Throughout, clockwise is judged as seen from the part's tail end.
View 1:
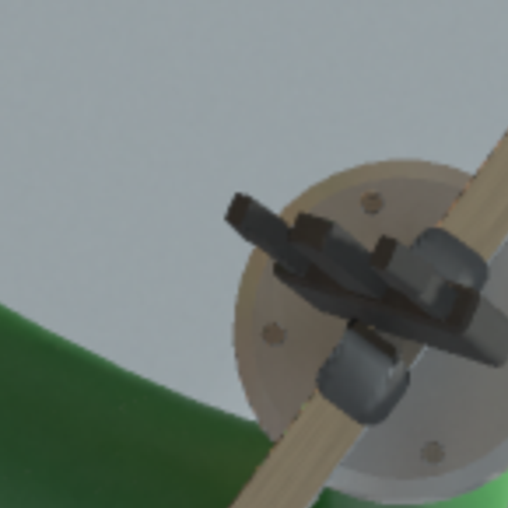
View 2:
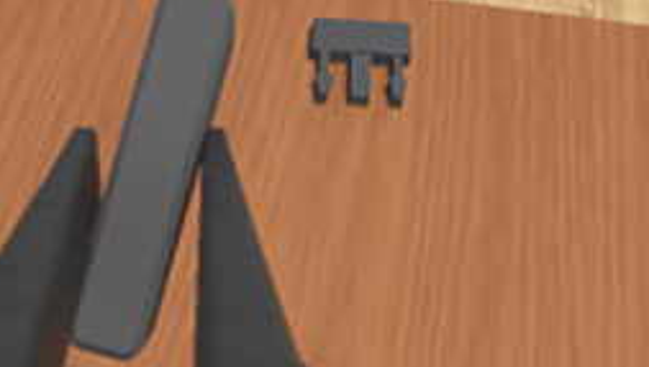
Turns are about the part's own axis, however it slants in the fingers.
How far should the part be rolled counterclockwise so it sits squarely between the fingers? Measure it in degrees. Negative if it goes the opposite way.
16

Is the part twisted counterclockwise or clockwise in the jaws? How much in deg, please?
16° clockwise
